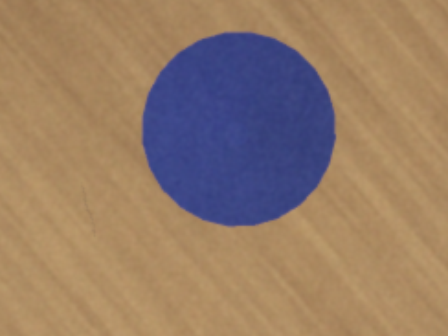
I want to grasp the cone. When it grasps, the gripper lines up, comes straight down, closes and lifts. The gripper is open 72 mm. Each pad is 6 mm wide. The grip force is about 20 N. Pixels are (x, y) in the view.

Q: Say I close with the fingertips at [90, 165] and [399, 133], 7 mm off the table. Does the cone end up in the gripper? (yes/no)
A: no
